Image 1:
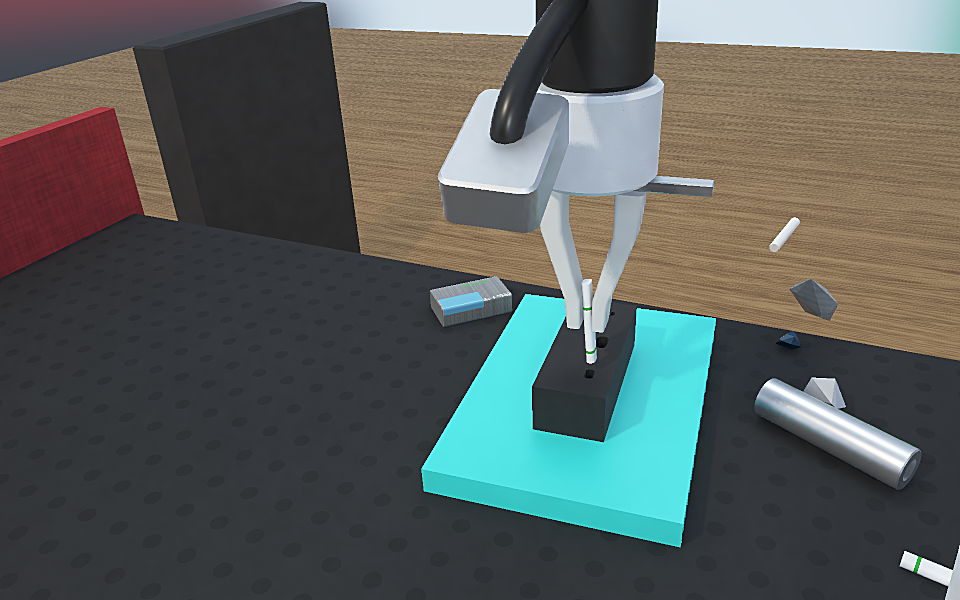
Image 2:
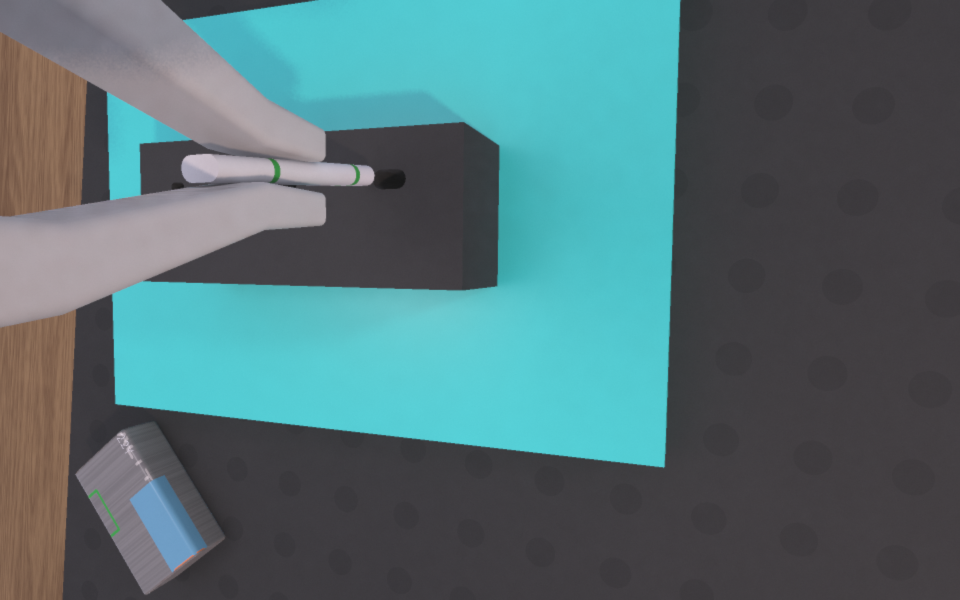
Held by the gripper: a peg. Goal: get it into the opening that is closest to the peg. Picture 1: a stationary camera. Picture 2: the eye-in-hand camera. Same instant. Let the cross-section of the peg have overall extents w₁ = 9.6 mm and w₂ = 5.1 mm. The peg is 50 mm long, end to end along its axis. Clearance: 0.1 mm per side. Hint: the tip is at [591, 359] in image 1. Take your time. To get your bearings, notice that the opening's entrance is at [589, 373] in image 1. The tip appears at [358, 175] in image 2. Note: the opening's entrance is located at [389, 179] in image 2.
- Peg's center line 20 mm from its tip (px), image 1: [589, 329]
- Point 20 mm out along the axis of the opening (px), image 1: [590, 345]
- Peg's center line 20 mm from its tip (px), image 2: [307, 173]
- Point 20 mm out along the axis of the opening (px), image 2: [350, 167]
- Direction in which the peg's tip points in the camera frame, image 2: [0.41, -0.16, 0.90]
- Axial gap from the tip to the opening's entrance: 6.8 mm
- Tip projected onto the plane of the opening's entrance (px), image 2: [371, 179]
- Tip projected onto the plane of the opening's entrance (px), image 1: [591, 369]
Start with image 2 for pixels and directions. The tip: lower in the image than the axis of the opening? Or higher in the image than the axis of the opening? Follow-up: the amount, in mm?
Lower, 1.4 mm
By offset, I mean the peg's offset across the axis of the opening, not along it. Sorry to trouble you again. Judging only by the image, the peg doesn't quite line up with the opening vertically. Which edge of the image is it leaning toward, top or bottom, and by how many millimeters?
Bottom, 1.4 mm
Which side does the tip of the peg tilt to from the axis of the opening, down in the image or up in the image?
Up
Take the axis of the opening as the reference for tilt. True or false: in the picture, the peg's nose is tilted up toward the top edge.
True
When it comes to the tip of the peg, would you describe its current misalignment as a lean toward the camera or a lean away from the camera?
Toward
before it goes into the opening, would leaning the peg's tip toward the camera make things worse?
yes
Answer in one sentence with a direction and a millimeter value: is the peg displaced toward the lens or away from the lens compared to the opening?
It is displaced 5.2 mm away from the lens.
